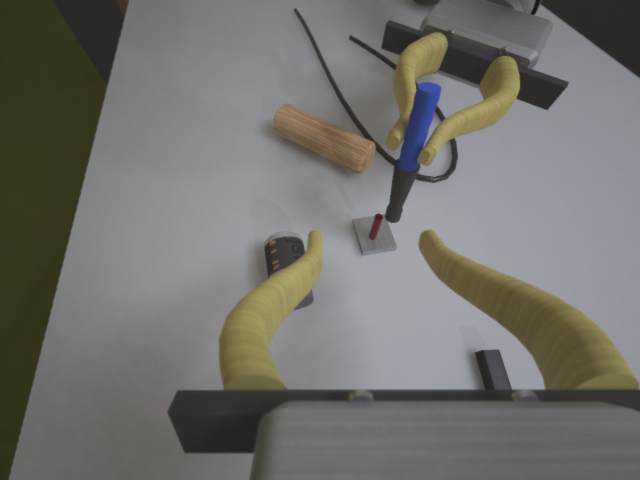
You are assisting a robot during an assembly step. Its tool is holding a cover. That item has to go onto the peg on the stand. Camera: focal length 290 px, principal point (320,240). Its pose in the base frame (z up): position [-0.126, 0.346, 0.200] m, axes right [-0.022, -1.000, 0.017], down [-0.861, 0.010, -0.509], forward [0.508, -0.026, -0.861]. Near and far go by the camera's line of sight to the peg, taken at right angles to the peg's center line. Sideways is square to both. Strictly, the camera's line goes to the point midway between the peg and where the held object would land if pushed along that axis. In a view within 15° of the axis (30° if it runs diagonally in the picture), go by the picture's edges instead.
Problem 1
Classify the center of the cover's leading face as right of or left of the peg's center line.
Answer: right
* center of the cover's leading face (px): (392,217)
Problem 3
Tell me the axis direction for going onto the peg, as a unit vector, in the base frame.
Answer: [0.00, 0.00, -1.00]
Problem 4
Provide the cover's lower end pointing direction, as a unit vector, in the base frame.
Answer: [-0.14, -0.01, -0.99]
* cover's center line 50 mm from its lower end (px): (409,156)
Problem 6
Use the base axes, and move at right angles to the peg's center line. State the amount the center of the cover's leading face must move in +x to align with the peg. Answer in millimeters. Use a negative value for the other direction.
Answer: 1.8
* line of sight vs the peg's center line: 37°
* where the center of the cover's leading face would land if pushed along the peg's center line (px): (391,218)
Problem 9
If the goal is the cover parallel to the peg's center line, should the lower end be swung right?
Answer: no
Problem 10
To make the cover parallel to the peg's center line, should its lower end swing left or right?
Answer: left
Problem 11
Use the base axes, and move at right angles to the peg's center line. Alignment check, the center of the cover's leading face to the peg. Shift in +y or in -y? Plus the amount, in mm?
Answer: +y, 8.8 mm
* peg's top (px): (379,217)
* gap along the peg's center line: 1.6 mm
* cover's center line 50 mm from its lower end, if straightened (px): (413,165)
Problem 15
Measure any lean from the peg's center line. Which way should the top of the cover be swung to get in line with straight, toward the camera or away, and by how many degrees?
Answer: Toward the camera, 7°
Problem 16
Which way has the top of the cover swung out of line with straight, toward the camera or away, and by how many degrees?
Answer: Away from the camera, 7°
